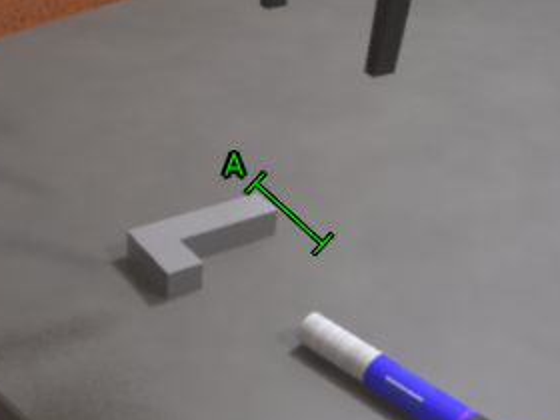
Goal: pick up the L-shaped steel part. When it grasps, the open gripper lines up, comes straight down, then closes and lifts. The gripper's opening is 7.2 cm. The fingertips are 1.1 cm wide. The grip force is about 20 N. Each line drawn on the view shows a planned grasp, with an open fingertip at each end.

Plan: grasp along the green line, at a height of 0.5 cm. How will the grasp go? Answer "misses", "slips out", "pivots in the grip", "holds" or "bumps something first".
misses
